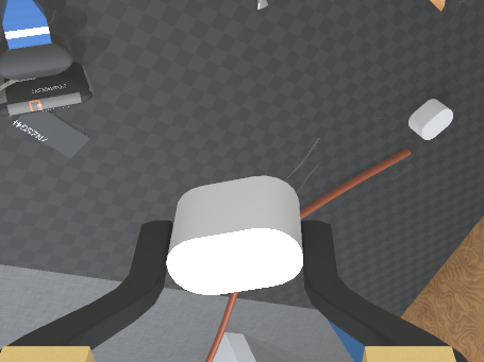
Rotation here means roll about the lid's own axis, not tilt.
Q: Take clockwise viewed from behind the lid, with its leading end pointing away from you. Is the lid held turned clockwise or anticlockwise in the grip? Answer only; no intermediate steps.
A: anticlockwise
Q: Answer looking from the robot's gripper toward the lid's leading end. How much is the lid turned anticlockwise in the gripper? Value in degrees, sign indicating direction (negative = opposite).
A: +13
